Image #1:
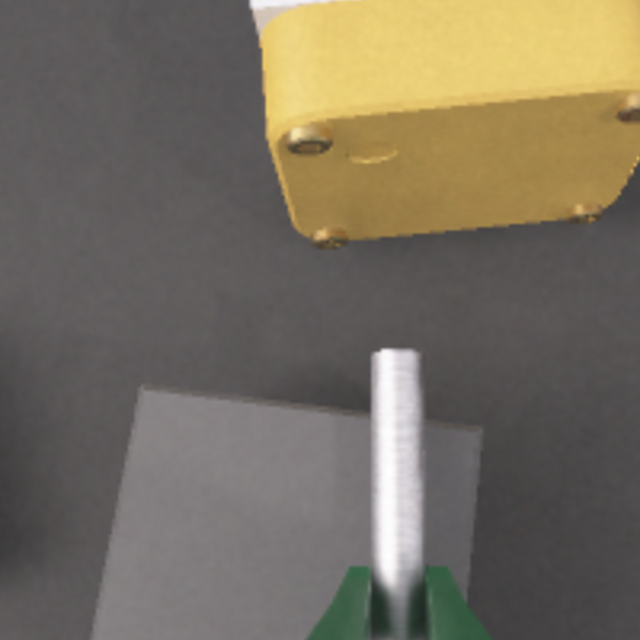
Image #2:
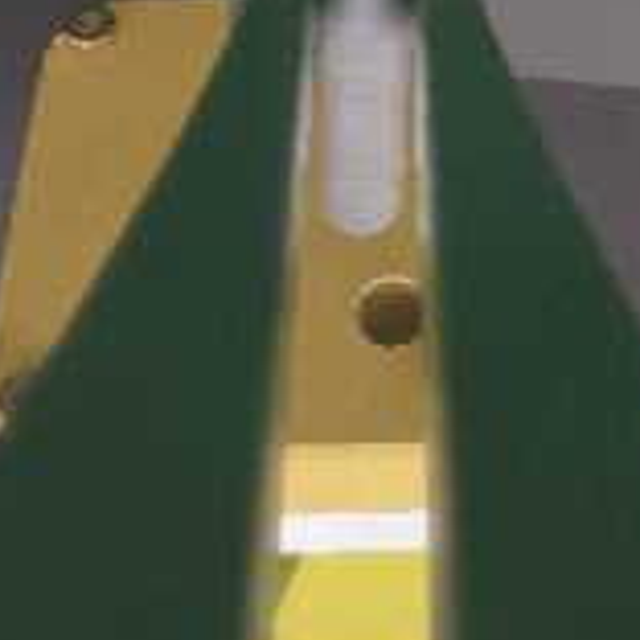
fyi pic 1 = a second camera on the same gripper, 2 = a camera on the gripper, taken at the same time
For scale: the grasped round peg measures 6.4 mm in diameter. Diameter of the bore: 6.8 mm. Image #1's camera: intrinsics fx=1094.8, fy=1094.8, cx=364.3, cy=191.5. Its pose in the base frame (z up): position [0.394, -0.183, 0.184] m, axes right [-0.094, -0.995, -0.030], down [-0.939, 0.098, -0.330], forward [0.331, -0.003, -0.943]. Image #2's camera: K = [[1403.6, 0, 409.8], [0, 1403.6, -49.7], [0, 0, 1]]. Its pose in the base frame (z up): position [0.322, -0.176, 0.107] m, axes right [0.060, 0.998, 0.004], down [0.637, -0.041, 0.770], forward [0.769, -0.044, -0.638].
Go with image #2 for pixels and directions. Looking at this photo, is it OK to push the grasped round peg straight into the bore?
No. Swing the grasped round peg's tail end 5.6° left, pivoting on its tip. Shift the grasped round peg 1.0 mm right and 3.6 mm away from the camera. Then push it straight in.
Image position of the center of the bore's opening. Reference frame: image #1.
(372, 152)
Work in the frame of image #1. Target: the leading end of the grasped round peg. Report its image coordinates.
(397, 354)
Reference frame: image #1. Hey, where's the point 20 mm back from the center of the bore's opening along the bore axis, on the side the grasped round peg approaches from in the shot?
(387, 297)
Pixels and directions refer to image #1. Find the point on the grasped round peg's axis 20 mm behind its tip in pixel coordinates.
(398, 526)
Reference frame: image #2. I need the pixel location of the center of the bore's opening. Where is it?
(391, 311)
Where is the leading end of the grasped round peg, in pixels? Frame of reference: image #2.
(361, 199)
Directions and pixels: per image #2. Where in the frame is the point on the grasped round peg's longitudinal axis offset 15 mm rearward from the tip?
(363, 92)
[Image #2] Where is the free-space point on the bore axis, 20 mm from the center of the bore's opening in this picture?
(375, 208)
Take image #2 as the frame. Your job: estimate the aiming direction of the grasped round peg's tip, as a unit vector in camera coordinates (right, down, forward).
[-0.04, 0.64, 0.77]
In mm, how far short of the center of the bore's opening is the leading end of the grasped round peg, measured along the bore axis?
28.2 mm
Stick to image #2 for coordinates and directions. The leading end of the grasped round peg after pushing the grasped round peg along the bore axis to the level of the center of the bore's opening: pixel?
(387, 348)
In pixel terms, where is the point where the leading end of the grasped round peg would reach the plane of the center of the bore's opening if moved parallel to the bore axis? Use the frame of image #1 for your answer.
(374, 141)
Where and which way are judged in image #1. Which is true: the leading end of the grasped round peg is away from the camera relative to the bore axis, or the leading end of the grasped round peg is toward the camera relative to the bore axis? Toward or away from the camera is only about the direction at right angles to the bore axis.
toward
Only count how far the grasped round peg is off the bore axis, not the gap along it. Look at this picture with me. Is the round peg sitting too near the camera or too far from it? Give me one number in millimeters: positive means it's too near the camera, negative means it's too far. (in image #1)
+3.8 mm
